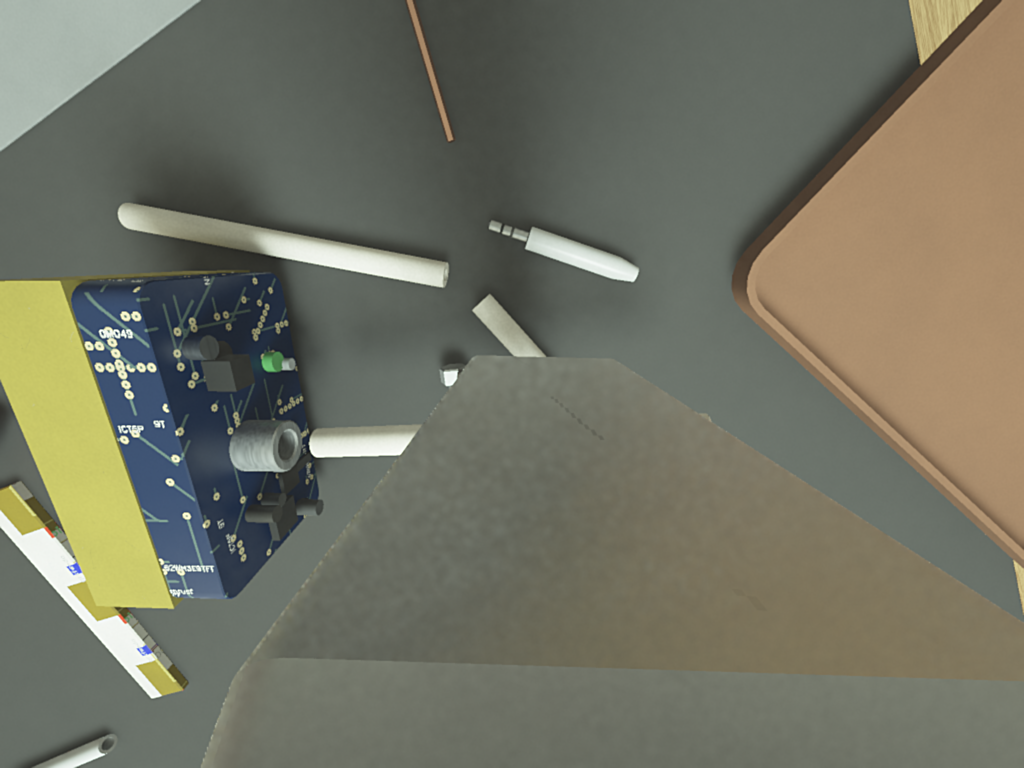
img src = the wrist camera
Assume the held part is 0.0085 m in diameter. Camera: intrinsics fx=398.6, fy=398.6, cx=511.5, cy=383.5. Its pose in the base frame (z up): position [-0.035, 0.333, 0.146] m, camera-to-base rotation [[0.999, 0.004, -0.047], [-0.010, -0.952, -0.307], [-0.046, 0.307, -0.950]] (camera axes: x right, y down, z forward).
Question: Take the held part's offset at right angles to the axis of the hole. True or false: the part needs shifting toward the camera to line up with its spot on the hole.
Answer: False
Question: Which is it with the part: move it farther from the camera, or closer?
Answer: Move it farther from the camera, 1.8 mm.
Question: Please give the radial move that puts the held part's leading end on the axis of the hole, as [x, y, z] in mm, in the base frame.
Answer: [0.0, -1.7, -1.2]
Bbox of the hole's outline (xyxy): [278, 430, 296, 460]
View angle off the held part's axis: 56°
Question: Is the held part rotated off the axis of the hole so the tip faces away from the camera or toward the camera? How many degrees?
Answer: 6° away
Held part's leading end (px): [318, 442]
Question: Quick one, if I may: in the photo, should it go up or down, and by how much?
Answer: Down, 1.0 mm
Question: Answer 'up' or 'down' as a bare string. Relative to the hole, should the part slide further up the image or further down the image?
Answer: down
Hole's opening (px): [288, 445]
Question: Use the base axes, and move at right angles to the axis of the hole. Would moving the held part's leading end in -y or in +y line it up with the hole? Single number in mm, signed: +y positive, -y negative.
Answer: -1.7
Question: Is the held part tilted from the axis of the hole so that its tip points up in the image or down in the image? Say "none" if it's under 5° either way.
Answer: none
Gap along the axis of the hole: 10.4 mm
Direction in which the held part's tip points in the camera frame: [-0.99, 0.05, 0.14]
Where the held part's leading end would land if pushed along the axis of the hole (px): [284, 442]
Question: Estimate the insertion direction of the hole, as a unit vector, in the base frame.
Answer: [-1.00, 0.00, 0.00]
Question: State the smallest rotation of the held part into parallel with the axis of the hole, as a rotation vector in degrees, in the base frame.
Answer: [0, 4, -5]
